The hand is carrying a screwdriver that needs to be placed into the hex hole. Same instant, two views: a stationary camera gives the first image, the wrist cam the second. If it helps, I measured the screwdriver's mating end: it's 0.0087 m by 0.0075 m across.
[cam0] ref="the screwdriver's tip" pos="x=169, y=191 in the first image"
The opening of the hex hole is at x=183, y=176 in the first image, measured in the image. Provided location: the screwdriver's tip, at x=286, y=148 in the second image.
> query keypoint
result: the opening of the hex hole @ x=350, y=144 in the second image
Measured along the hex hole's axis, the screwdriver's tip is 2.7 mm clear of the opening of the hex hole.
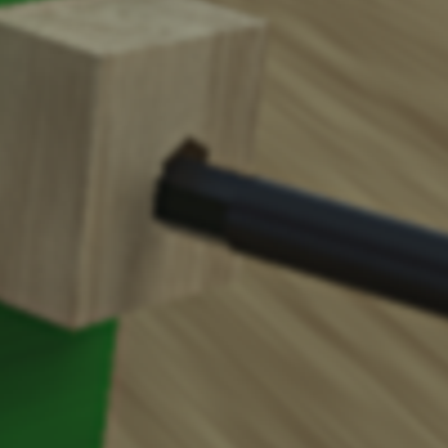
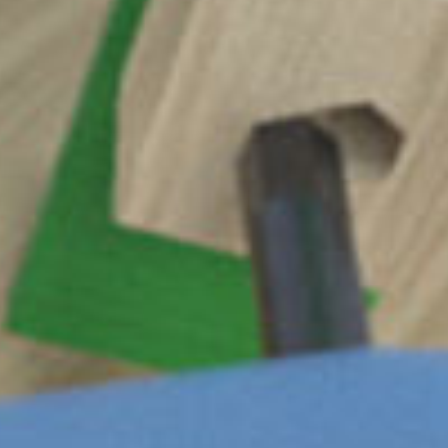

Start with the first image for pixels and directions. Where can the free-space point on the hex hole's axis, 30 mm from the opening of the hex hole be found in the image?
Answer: x=405, y=255
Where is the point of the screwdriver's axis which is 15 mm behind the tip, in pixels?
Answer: x=287, y=227
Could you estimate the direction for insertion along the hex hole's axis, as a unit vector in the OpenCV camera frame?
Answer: [-0.76, -0.22, 0.62]
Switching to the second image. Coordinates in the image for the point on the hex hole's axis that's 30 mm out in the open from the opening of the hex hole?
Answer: x=358, y=408
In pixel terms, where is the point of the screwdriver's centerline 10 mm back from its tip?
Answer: x=299, y=235
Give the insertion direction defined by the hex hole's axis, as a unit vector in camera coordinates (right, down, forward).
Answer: [-0.02, -0.81, 0.58]
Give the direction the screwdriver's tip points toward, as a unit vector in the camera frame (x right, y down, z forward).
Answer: [-0.12, -0.83, 0.55]
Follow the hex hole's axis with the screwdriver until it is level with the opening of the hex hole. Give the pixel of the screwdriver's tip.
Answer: x=286, y=126
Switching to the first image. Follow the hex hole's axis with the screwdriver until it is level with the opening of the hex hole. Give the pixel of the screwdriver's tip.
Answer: x=150, y=184
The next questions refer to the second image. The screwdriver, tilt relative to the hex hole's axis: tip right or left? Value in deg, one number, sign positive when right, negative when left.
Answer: -5
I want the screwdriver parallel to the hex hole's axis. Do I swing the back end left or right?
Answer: Left
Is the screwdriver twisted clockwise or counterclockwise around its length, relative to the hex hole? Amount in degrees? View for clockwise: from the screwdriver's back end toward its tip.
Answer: 1° clockwise
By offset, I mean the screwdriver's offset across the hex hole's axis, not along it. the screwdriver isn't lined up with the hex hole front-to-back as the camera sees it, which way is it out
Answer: forward, toward the camera
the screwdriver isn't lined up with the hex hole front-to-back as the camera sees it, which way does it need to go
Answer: back, away from the camera
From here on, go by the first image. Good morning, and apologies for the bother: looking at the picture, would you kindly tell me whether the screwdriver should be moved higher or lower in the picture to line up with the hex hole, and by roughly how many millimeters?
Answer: Higher, by 2.0 mm
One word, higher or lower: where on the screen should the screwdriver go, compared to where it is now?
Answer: higher
